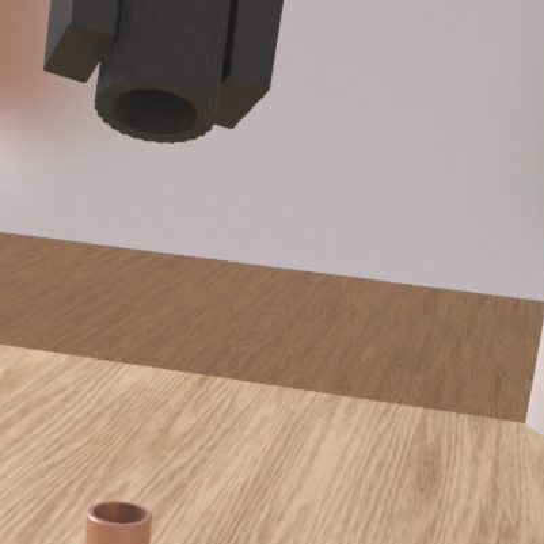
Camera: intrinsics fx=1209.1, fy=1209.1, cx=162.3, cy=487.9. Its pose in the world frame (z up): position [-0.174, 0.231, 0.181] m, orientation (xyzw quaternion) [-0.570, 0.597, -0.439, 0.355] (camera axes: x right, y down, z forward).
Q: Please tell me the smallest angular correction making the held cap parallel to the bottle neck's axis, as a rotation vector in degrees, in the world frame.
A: [-7, -33, 0]
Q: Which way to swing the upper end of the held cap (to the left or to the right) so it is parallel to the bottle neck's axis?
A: left
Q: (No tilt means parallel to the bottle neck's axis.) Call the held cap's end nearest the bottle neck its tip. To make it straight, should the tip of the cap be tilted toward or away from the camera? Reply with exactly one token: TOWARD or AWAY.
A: AWAY
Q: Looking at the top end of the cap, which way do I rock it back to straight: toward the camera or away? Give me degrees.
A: Toward the camera, 34°
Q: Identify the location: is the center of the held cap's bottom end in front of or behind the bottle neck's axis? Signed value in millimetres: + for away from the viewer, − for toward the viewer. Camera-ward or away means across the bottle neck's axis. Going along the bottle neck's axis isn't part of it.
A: 0.2
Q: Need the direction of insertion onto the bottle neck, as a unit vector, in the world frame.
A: [0.00, 0.00, -1.00]
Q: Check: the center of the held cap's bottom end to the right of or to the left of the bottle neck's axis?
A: right
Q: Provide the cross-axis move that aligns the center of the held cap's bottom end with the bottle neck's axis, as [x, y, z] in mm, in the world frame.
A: [-0.1, 1.3, 0.0]
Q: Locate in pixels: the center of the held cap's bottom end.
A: (155, 112)
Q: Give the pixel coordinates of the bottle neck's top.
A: (119, 512)
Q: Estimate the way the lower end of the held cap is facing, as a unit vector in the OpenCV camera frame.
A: [-0.12, 0.97, -0.22]
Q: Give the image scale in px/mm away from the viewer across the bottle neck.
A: 2.1
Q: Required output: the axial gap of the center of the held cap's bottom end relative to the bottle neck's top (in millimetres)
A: 68.9 mm
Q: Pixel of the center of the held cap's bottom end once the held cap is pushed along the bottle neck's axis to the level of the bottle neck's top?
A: (126, 512)
